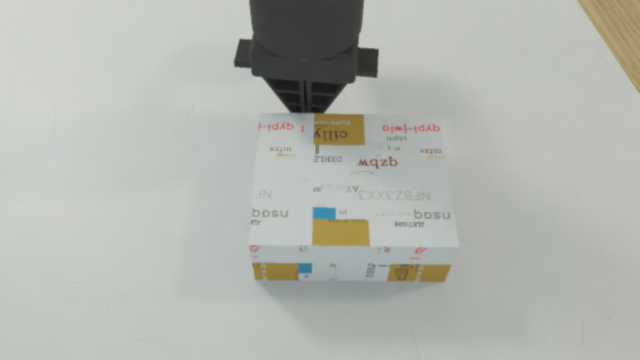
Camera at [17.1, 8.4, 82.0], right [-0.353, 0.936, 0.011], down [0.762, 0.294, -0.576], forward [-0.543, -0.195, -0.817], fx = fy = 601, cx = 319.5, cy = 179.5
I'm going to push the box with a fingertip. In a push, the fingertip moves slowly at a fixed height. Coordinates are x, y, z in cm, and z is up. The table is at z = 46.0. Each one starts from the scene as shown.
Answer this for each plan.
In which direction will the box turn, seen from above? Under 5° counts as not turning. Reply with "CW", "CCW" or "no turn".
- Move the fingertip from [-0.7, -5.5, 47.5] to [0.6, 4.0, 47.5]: CCW
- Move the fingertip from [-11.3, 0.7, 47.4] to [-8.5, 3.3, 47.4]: CW
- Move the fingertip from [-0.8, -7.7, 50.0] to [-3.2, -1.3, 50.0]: no turn
